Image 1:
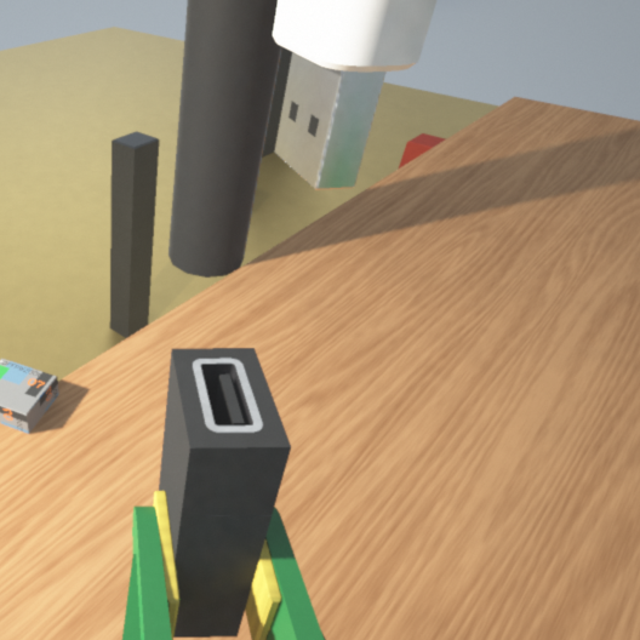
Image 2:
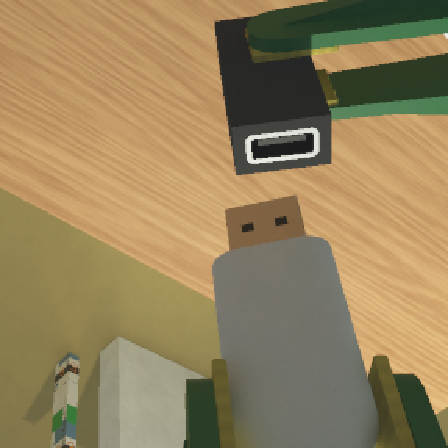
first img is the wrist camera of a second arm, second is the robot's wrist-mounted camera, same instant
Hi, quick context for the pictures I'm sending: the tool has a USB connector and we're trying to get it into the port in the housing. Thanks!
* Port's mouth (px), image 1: (225, 392)
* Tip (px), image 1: (311, 169)
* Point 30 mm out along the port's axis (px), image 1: (263, 169)
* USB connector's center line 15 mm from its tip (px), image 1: (345, 18)
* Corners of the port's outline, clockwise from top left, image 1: (199, 363), (234, 363), (254, 425), (215, 426)
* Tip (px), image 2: (262, 211)
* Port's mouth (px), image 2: (282, 146)
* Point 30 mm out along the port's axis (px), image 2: (307, 250)
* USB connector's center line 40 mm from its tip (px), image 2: (301, 421)
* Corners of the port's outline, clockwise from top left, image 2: (250, 140), (313, 132), (313, 152), (252, 159)
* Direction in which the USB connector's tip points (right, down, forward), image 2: [-0.02, -0.63, 0.78]
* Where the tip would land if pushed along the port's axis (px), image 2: (245, 119)
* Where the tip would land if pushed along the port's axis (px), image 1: (269, 359)
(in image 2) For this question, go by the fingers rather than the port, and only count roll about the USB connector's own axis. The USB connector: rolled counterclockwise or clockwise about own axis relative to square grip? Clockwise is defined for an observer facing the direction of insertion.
Counterclockwise
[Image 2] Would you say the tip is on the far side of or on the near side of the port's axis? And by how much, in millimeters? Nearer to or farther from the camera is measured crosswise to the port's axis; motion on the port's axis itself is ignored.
Near side, 8.3 mm
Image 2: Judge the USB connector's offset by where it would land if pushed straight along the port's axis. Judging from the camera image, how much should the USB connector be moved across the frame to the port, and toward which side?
6.0 mm toward the right
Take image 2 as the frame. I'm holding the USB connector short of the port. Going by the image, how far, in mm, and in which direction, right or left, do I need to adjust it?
6.0 mm, right
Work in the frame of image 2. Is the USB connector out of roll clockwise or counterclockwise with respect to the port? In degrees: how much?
Counterclockwise, 6°
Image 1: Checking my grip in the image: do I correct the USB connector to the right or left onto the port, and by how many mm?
Left, 4.8 mm
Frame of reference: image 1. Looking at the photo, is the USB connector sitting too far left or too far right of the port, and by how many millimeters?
Too far right, 4.8 mm
